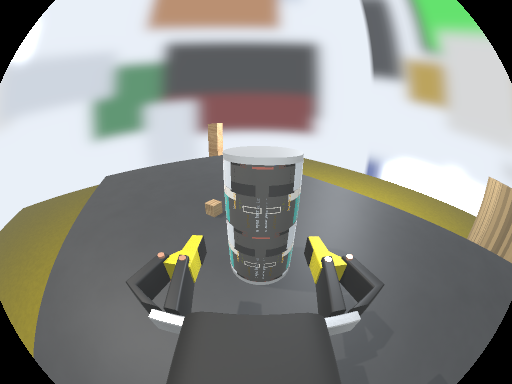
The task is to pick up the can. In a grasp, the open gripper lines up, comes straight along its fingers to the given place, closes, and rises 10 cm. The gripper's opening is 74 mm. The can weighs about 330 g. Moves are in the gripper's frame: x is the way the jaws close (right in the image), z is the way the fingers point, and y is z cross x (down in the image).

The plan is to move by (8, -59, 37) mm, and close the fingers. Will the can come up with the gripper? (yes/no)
yes

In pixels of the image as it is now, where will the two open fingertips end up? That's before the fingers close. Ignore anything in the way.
(219, 154) and (312, 156)

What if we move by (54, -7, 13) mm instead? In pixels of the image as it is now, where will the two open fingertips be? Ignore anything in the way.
(278, 229) and (361, 225)

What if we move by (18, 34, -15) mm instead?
(230, 289) and (322, 286)

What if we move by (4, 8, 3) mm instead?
(212, 249) and (307, 250)

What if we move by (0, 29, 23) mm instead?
(215, 253) and (294, 254)
